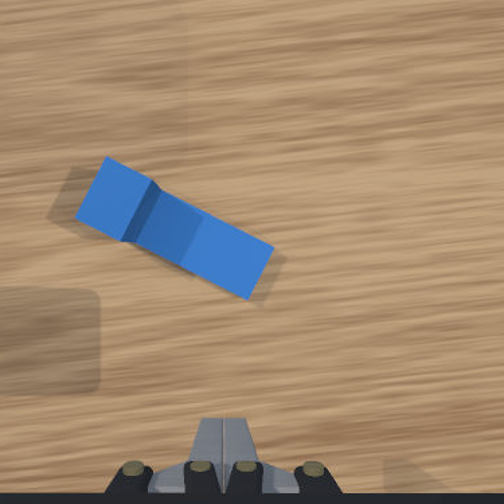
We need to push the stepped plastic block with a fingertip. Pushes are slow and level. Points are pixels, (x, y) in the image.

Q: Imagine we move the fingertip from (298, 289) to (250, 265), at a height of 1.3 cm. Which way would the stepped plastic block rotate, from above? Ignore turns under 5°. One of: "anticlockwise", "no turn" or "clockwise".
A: no turn

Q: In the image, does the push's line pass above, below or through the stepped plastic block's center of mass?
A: Through it
